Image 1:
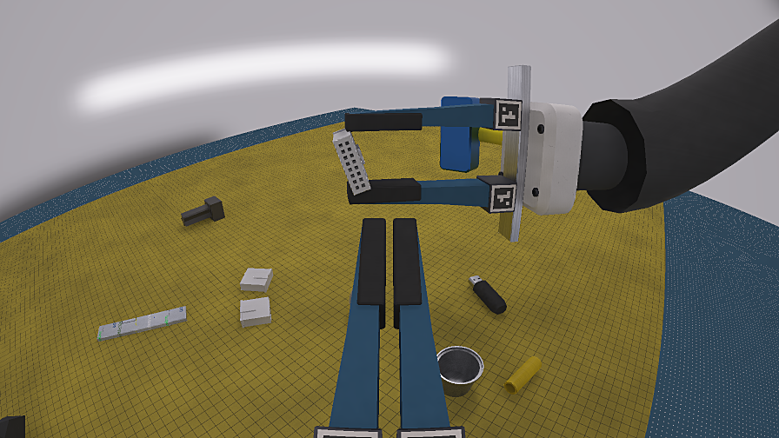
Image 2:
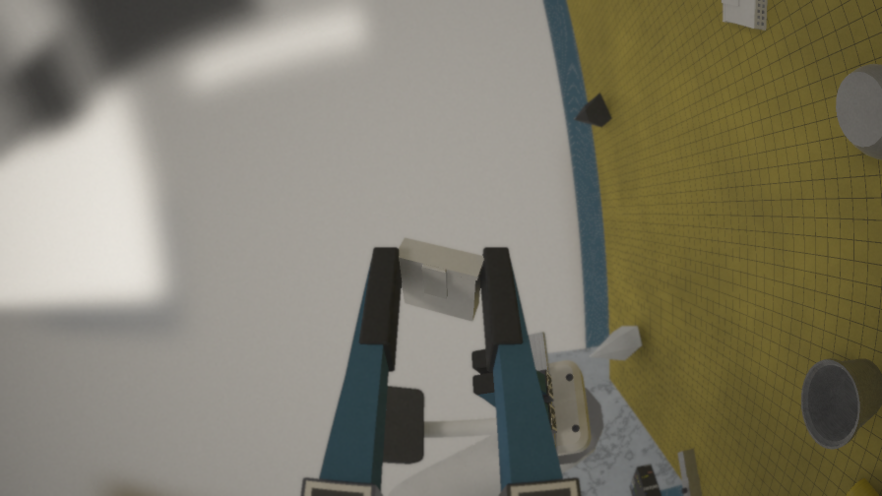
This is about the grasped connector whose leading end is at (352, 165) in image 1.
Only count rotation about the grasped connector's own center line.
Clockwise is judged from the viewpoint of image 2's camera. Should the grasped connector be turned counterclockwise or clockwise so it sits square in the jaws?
Counterclockwise

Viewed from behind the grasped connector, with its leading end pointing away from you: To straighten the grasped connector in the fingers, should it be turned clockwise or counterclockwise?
Counterclockwise

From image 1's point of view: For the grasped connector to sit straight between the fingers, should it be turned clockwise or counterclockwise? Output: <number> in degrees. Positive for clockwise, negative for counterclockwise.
19

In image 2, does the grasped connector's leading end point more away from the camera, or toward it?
Away
